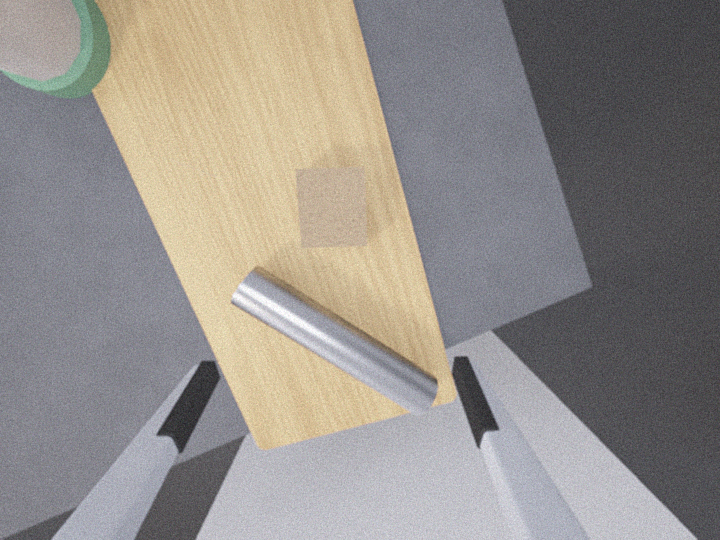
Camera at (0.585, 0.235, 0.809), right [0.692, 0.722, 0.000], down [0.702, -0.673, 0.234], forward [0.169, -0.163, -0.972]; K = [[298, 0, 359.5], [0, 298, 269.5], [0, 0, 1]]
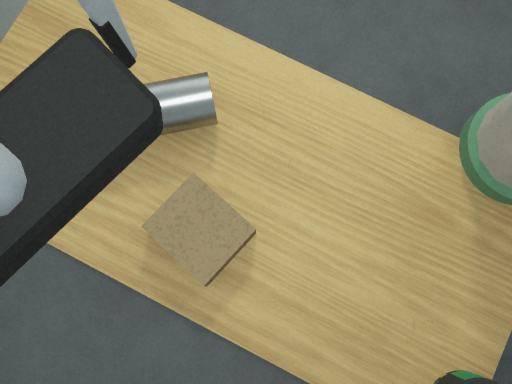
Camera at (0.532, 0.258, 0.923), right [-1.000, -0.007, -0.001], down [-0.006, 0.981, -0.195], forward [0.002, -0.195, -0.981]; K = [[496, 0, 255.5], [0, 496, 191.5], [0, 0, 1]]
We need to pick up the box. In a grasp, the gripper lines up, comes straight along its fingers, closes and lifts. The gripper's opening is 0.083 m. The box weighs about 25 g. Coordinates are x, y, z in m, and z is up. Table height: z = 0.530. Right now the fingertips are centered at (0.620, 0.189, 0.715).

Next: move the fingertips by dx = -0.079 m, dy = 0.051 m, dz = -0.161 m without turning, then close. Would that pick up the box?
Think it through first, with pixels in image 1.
Open fingertips: (276, 155) and (379, 153)
Their height above the table: 0.024 m
Way in: clear.
Between the pads: nothing. They close 0.006 m to the side of it.
Answer: No.
